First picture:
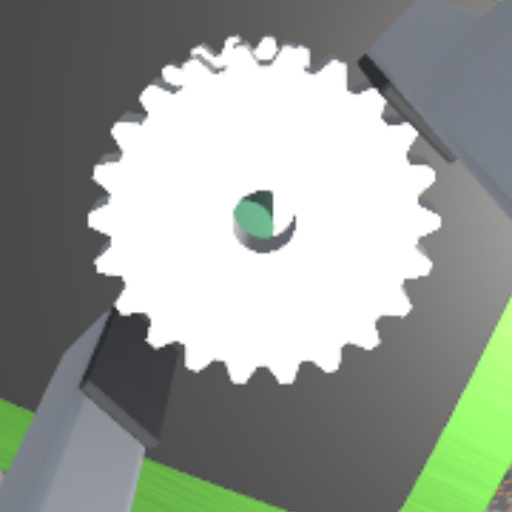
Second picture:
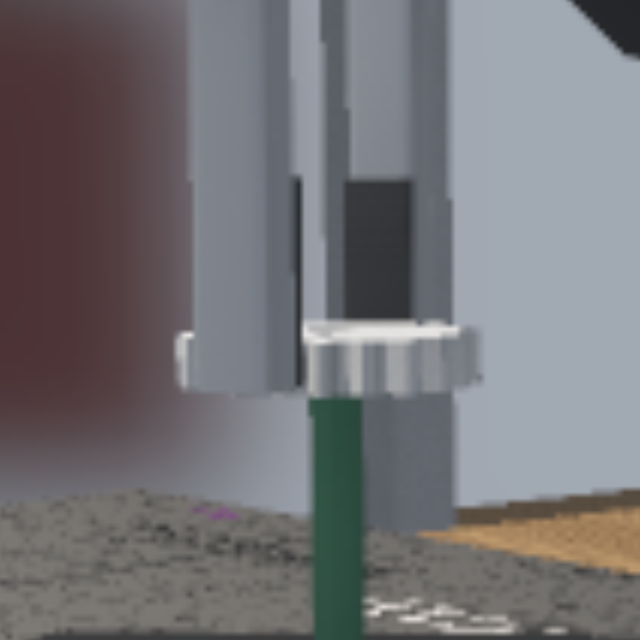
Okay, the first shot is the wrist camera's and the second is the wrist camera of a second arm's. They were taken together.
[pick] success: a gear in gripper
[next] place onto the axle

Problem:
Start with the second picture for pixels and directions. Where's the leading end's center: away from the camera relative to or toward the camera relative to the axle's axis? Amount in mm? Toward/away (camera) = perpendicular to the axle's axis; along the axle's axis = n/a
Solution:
Toward, 4.2 mm
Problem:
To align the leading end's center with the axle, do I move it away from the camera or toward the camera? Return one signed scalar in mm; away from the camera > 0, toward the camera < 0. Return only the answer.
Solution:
4.2
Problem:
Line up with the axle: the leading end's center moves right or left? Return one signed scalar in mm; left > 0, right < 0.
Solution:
-1.1
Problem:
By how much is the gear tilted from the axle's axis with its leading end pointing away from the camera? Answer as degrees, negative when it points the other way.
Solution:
0.0
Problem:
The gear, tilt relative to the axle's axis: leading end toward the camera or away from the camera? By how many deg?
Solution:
0.0°
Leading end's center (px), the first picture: (264,207)
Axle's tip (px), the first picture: (244,229)
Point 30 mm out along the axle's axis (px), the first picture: (238,302)
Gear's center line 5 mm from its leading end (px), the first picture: (263,217)
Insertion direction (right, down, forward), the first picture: [0.02, -0.14, 0.99]
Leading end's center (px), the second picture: (328,381)
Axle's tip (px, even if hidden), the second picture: (335,390)
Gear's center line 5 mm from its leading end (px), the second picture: (327,347)
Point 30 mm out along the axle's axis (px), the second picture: (332,188)
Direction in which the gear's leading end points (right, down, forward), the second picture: [0.02, 1.00, 0.01]
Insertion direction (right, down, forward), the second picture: [0.02, 1.00, 0.01]
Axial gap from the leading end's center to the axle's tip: 1.6 mm
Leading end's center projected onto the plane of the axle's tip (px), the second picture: (328,392)
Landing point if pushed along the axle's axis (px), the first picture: (264,204)
